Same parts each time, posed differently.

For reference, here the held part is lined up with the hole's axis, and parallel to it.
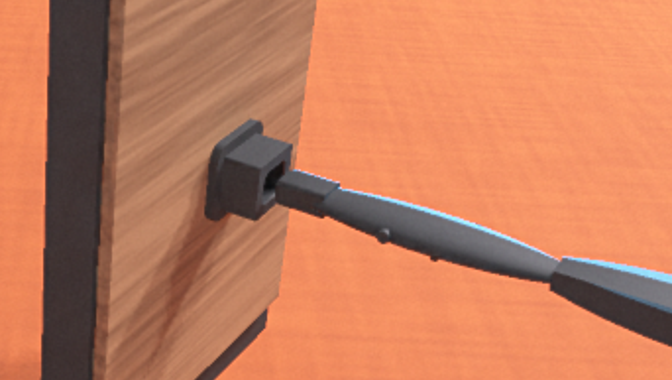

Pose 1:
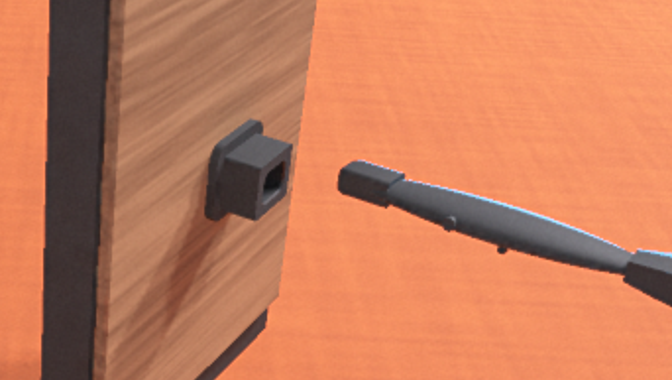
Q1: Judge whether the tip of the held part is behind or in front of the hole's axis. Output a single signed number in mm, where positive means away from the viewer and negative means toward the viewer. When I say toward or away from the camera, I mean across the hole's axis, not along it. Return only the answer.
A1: -2

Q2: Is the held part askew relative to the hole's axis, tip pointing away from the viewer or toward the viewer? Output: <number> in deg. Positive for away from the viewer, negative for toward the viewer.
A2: +4

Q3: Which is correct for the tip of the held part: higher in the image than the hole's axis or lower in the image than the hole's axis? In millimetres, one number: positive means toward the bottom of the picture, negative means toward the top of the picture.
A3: -4

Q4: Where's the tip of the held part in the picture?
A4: (345, 175)

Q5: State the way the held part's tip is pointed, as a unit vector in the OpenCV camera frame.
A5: [-0.84, -0.31, 0.44]

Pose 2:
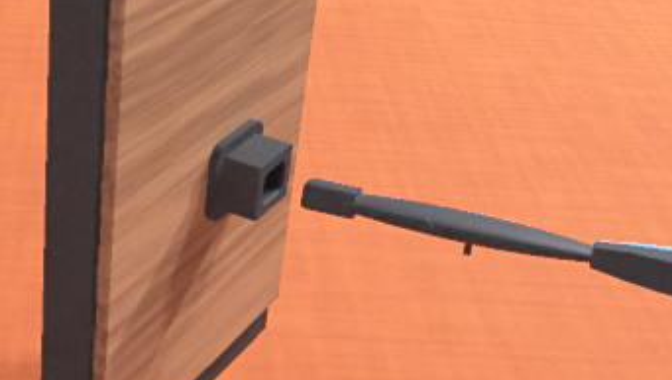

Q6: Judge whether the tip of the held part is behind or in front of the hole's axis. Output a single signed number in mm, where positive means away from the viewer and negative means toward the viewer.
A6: 0

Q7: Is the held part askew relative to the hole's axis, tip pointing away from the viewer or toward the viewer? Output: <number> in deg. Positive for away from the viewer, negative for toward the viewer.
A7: -10

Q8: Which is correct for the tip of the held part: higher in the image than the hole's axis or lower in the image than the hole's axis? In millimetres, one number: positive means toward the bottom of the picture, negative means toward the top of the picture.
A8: 0

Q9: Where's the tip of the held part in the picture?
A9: (305, 192)

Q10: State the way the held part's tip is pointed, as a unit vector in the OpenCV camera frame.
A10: [-0.95, -0.22, 0.23]

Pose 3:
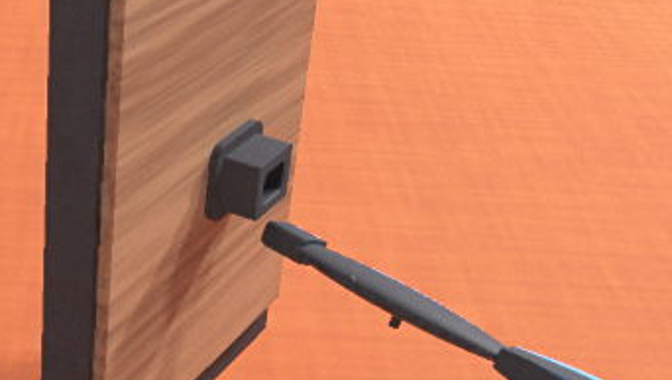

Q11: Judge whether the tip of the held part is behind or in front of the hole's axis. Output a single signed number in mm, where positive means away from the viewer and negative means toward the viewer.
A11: +4

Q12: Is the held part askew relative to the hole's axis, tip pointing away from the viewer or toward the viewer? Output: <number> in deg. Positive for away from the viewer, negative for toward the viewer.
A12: +13

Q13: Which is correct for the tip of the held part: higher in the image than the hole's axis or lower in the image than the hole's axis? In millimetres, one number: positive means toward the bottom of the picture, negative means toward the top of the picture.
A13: +8

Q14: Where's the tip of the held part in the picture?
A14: (273, 231)

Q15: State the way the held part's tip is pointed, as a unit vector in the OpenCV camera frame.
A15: [-0.71, -0.42, 0.57]

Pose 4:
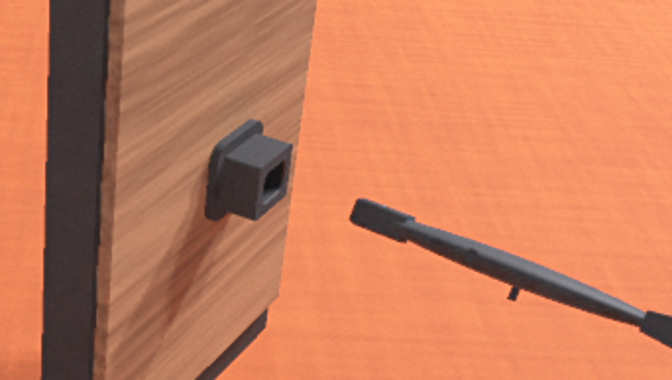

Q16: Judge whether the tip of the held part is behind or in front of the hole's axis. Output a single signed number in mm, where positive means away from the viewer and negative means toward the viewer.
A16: -3

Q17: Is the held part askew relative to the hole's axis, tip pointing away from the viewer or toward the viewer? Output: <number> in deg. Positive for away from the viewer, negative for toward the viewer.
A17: -3

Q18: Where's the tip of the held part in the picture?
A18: (356, 210)

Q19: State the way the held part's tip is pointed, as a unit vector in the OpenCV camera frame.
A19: [-0.87, -0.37, 0.33]

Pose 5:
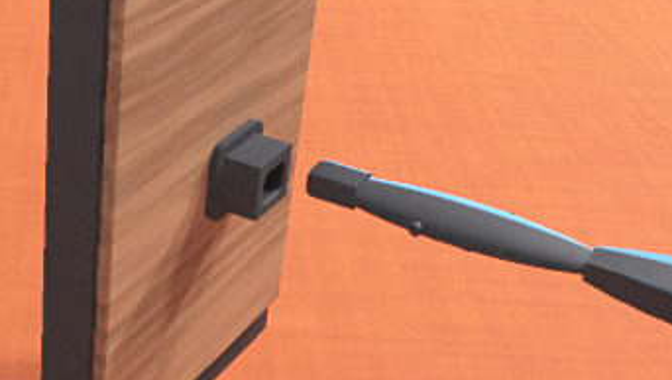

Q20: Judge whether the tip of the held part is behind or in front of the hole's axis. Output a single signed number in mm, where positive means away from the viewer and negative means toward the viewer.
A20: +2

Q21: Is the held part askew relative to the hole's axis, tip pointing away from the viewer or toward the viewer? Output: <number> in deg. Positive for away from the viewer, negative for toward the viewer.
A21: 0

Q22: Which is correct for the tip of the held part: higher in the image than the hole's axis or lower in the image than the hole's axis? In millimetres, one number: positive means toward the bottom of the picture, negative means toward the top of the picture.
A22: -3

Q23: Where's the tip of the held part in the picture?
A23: (313, 176)

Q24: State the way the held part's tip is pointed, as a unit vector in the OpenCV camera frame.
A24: [-0.87, -0.31, 0.39]

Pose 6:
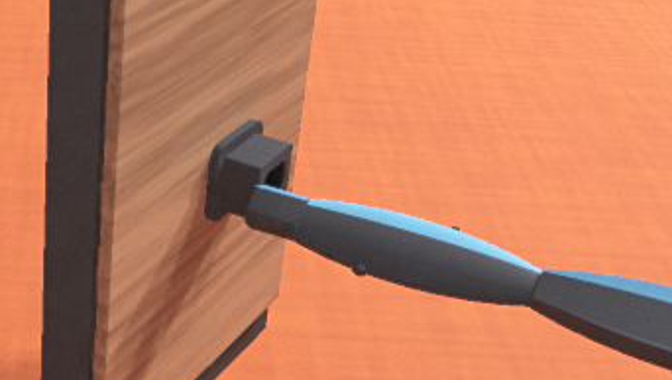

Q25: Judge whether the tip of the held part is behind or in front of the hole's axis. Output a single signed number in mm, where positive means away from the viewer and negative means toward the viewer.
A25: -8

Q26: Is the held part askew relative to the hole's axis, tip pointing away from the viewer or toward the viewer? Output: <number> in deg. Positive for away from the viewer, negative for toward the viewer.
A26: -5

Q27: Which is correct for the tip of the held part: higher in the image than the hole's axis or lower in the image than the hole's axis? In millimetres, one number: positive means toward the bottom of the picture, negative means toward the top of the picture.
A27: +4

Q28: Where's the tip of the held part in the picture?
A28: (251, 205)

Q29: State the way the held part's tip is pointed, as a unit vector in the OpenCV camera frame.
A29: [-0.91, -0.29, 0.30]

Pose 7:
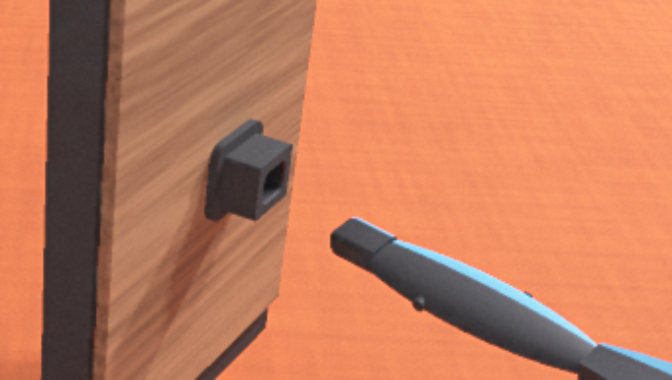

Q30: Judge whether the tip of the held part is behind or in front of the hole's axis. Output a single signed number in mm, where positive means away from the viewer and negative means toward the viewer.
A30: +3

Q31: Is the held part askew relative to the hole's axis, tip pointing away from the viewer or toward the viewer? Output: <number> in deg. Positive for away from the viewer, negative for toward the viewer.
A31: +14

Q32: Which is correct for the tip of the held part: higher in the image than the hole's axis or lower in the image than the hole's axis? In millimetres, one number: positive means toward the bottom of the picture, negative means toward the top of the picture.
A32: +4

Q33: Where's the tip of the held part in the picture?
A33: (341, 233)

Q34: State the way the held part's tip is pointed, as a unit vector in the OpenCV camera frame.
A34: [-0.70, -0.41, 0.58]
